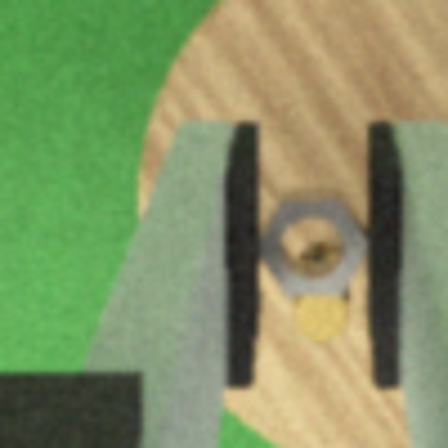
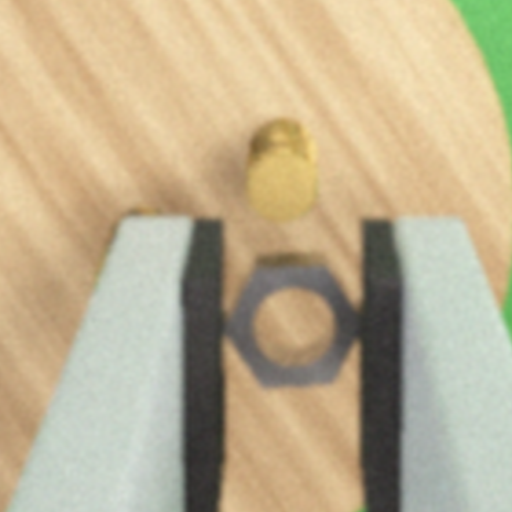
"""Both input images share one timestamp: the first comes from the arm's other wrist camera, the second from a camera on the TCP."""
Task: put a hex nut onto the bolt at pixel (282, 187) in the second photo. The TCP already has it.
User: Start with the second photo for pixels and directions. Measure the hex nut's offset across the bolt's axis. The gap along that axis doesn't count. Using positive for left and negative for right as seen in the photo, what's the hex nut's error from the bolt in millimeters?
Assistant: -0.9 mm
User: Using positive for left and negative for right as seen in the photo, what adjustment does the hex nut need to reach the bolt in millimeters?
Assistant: +0.9 mm
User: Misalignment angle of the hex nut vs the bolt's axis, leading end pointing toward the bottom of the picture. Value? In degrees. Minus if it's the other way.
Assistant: 0.0
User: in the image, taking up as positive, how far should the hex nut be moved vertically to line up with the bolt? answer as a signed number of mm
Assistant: +9.5 mm
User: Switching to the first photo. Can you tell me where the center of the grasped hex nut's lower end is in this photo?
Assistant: [313, 233]
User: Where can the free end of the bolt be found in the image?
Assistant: [321, 316]
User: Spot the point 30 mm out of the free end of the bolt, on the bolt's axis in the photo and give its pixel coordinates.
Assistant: [321, 437]
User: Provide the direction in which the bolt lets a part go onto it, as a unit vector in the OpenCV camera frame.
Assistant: [0.01, -0.20, 0.98]
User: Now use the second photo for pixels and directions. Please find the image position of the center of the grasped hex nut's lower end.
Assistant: [293, 310]
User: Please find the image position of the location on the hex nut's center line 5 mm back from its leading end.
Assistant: [294, 327]
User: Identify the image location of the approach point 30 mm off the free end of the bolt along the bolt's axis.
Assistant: [282, 281]
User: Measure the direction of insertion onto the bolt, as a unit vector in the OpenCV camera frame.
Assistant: [-0.01, -0.20, 0.98]
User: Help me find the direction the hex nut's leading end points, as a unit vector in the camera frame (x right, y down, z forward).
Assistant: [-0.02, -0.20, 0.98]
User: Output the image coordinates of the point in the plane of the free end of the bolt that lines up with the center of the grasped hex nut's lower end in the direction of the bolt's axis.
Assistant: [292, 303]
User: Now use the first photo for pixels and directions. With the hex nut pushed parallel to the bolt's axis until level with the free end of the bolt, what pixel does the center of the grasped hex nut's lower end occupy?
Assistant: [313, 227]
